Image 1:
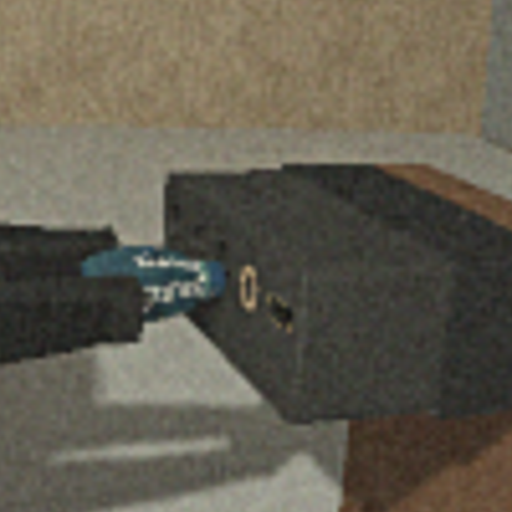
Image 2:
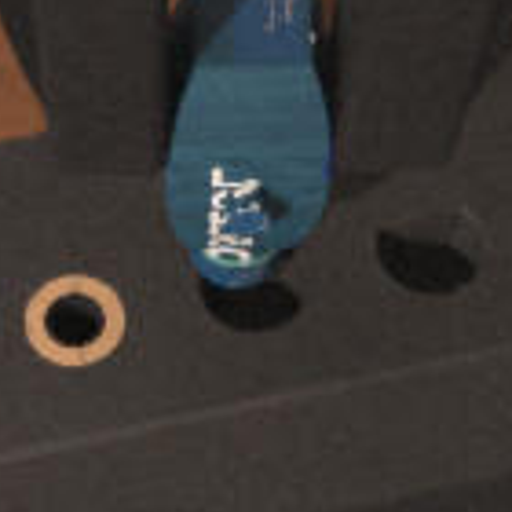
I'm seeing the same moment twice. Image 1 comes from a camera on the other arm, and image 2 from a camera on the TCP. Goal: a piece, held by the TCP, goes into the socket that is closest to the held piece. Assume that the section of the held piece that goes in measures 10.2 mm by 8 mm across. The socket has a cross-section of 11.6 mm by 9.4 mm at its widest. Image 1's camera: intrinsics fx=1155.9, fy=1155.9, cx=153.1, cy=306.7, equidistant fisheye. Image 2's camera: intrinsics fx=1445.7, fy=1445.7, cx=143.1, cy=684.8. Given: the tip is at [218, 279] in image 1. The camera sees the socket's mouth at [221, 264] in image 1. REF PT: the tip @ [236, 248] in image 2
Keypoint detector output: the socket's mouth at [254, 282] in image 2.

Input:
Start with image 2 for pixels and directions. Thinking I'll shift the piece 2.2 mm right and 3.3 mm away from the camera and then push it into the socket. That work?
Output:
No. That move goes the wrong way. Roll the piece 12 deg counterclockwise, as seen from its tail end. Move the piece 2.2 mm right and 3.3 mm toward the camera. Then guide it straight in.
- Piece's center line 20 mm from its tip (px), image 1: [143, 283]
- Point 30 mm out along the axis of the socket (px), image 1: [108, 269]
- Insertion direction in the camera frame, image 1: [0.96, -0.05, 0.28]
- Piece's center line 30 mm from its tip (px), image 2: [250, 61]
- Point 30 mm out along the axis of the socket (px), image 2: [275, 103]
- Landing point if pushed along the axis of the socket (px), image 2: [236, 254]
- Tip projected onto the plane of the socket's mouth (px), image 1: [222, 279]
